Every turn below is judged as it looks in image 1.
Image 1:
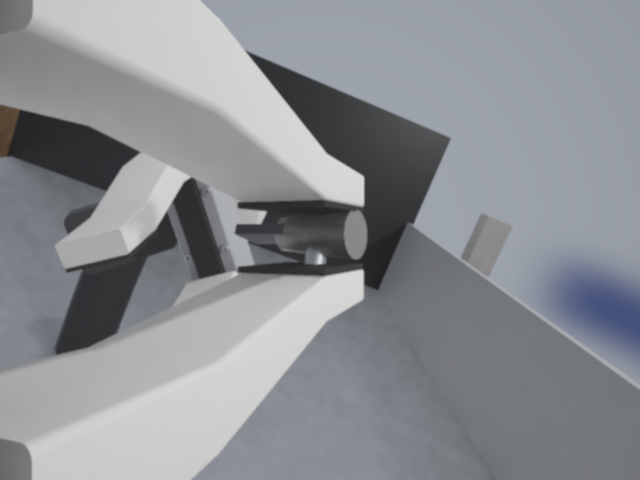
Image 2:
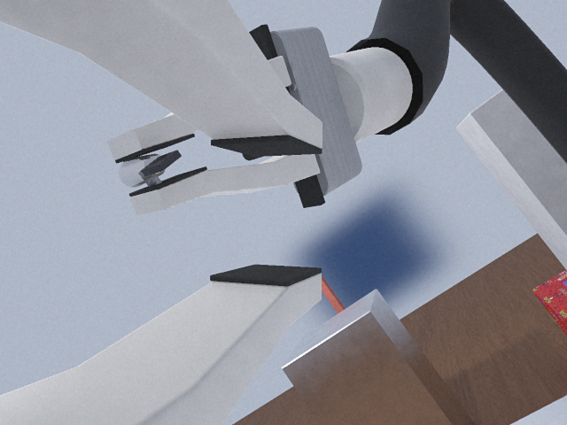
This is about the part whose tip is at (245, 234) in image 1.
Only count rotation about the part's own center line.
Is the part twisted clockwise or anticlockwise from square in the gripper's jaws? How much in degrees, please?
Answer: Clockwise, 16.4°
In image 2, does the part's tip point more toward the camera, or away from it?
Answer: Toward
